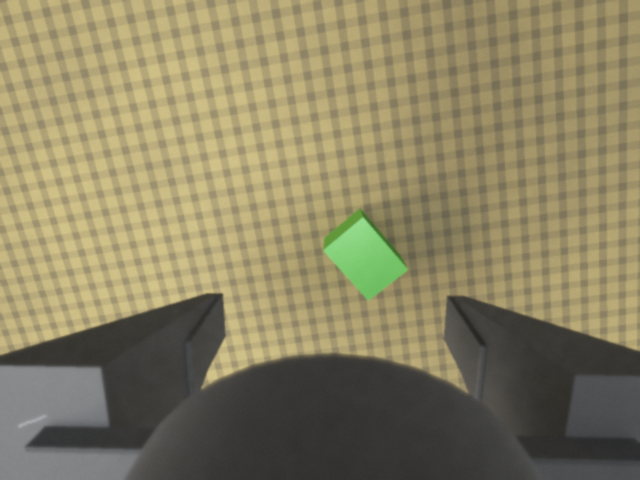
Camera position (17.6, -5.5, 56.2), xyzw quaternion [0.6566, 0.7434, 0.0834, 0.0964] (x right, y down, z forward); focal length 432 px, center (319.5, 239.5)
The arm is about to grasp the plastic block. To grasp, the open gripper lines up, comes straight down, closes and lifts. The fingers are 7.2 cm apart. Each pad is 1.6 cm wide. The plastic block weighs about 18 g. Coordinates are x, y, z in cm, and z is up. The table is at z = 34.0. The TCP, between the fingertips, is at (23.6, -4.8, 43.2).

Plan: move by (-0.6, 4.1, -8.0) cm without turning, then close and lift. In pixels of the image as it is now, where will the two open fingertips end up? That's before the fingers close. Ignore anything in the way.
(345, 248) and (489, 249)

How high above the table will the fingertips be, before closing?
1.2 cm

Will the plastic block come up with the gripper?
No
